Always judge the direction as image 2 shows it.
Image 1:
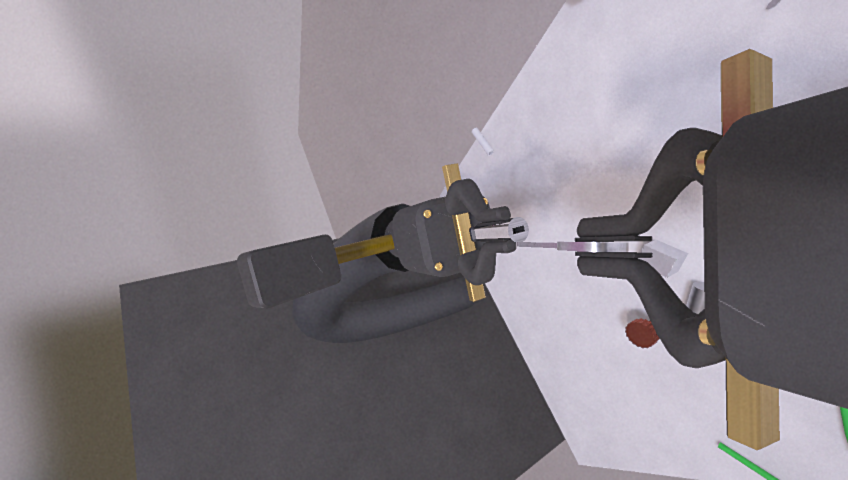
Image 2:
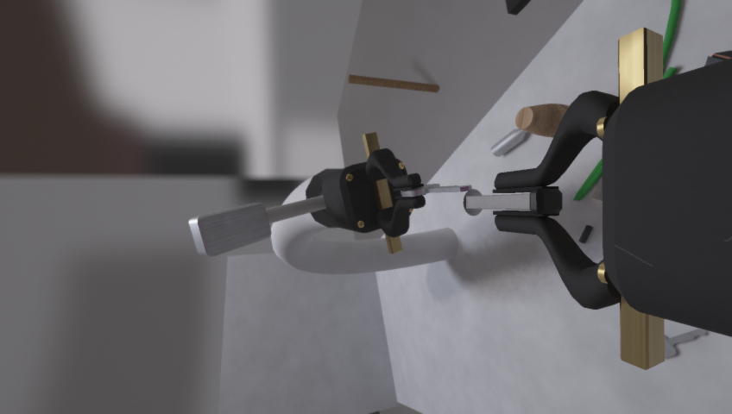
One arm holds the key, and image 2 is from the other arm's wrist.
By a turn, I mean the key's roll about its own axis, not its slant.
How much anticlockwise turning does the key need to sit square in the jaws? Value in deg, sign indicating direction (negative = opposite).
0
